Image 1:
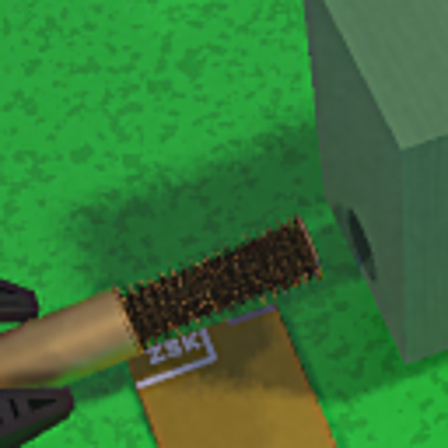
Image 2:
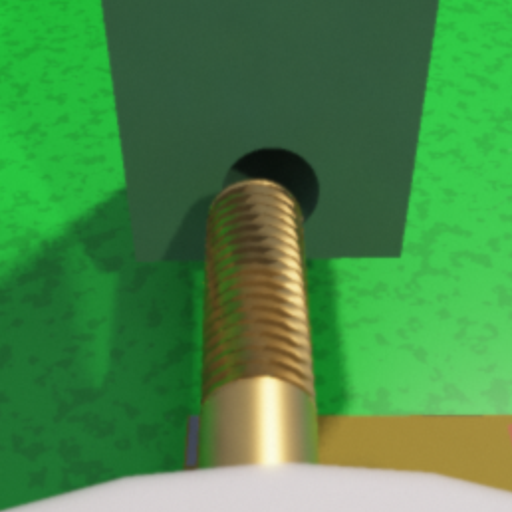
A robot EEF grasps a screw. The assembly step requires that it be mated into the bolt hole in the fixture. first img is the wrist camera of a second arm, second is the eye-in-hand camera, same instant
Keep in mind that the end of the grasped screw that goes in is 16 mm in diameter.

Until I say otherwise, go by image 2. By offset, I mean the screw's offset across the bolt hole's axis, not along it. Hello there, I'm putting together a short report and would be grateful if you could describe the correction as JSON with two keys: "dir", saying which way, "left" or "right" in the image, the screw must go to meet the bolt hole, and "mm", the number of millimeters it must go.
{"dir": "right", "mm": 2.9}
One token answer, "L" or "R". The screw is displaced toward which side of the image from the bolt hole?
L
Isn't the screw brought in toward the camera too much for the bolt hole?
Yes
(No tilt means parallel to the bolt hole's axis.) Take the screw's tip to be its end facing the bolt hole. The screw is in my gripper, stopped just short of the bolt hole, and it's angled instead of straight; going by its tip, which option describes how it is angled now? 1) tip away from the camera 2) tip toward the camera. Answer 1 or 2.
2
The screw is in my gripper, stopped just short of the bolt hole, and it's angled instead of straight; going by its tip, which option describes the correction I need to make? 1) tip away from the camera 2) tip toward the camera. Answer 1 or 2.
1
